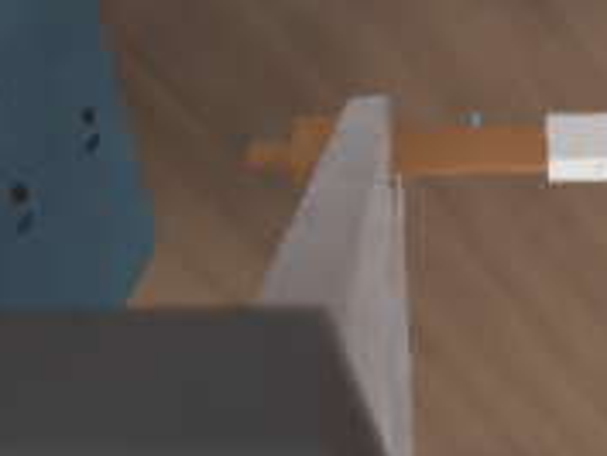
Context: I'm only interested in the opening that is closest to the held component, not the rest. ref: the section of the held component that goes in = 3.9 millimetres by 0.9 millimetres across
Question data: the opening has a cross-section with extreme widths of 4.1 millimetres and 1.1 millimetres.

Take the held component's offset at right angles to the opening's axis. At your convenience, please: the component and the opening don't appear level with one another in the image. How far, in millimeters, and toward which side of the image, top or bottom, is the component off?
Toward the bottom, 2 mm
